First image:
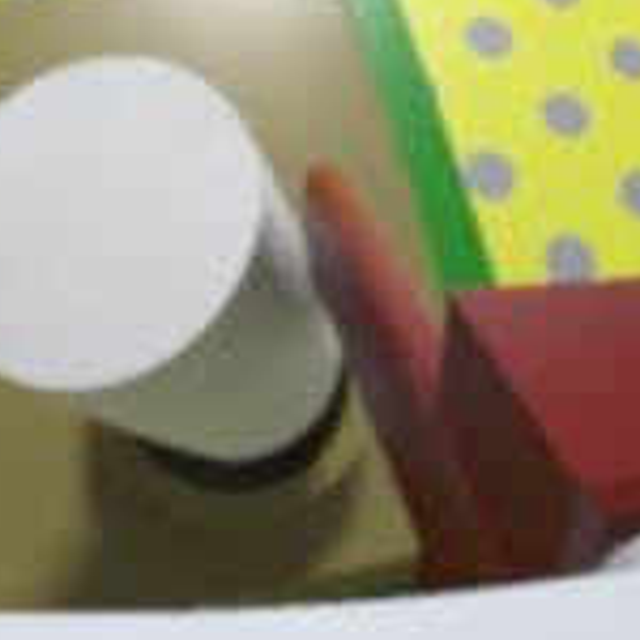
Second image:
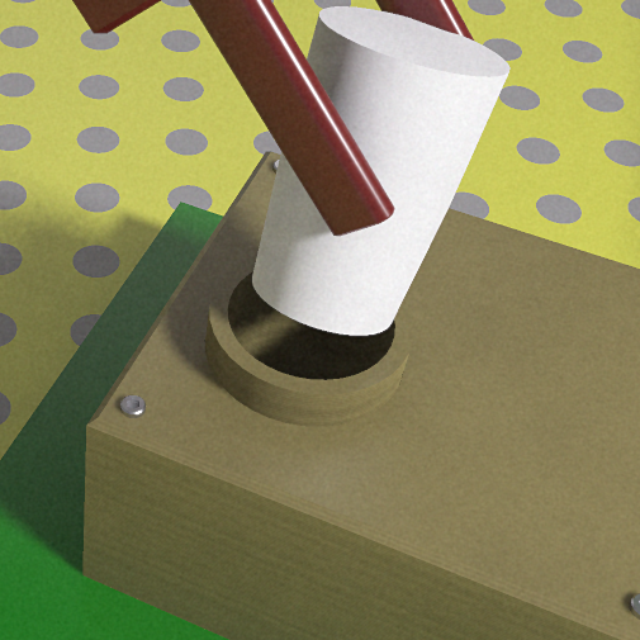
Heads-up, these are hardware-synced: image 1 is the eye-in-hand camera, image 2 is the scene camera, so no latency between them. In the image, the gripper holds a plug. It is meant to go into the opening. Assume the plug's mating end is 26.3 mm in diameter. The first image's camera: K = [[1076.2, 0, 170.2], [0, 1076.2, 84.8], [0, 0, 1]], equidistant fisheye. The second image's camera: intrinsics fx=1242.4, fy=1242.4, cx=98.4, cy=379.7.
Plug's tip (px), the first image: [237, 356]
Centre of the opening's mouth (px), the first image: [234, 378]
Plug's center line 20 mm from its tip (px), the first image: [178, 301]
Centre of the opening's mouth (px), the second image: [311, 317]
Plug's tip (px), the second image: [322, 297]
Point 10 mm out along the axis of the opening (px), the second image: [320, 272]
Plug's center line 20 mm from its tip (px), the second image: [363, 182]
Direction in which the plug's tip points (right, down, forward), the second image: [-0.22, 0.83, 0.51]
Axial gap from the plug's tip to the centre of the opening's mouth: 5 mm
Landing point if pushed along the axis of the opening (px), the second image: [317, 320]
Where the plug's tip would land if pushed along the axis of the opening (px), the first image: [233, 369]
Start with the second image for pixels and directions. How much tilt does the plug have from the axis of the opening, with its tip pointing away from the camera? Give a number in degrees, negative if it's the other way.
-20
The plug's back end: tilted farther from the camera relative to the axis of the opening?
Yes
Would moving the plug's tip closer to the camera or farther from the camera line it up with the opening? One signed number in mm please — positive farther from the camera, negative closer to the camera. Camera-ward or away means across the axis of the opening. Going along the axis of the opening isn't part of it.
0
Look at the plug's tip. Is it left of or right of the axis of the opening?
Right
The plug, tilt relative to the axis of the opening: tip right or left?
Left
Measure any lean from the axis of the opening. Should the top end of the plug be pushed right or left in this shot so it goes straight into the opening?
Left.
